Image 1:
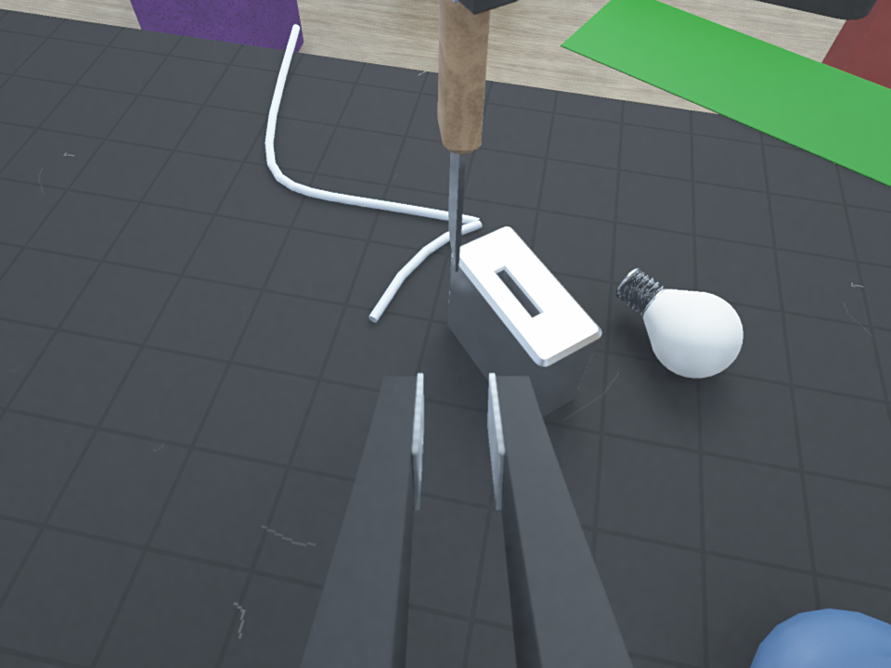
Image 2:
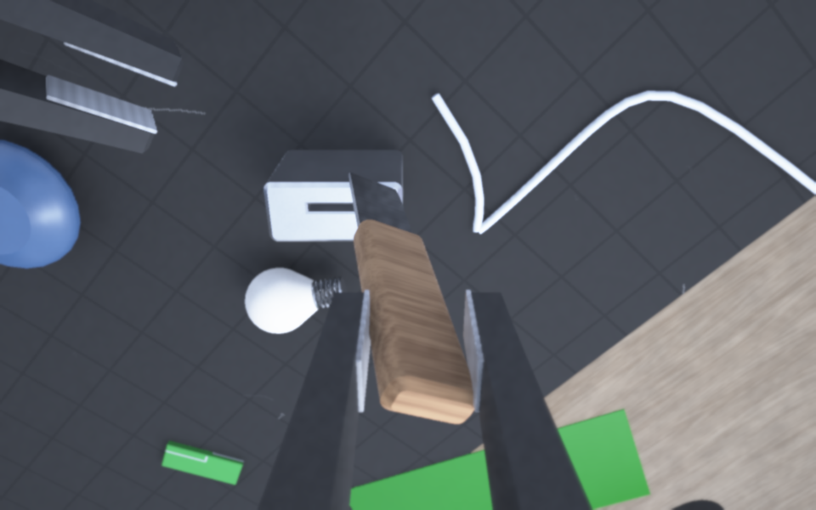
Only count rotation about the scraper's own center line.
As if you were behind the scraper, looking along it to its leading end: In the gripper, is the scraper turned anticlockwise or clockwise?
clockwise
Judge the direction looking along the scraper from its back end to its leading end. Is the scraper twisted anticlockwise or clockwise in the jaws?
clockwise
